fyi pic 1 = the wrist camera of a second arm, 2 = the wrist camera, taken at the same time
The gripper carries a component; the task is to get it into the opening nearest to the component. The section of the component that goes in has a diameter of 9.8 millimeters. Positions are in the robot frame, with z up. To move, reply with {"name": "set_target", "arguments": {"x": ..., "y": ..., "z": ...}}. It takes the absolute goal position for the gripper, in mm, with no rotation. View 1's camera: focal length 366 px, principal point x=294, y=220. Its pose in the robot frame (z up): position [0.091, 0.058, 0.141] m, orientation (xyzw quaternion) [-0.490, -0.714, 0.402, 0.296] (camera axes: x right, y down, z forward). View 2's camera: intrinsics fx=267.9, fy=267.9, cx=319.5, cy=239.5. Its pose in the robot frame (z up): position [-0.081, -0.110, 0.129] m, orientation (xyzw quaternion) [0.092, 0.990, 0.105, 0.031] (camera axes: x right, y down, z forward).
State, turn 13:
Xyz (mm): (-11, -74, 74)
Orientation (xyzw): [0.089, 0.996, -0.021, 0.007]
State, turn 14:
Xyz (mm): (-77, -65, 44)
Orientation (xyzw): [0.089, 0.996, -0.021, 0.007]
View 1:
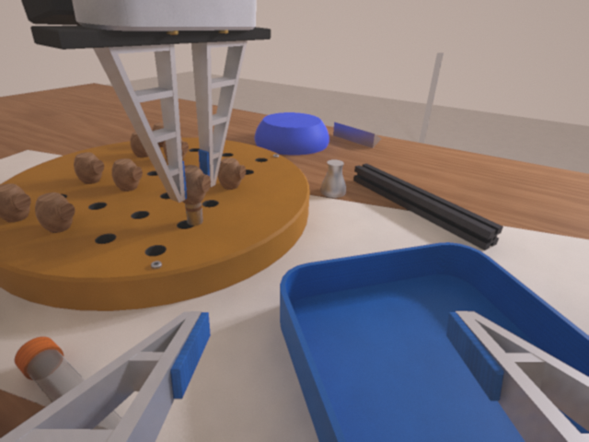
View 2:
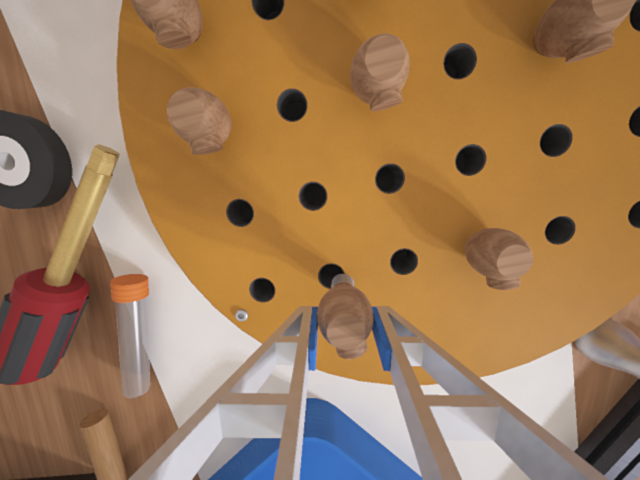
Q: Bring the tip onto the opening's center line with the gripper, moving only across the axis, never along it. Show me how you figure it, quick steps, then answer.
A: Now at (-77, -65, 44)
Move by (4, -4, 0)
x: -77 + 4 = -73
y: -65 - 4 = -69
z: 44 + 0 = 44
Answer: {"name": "set_target", "arguments": {"x": -73, "y": -69, "z": 44}}
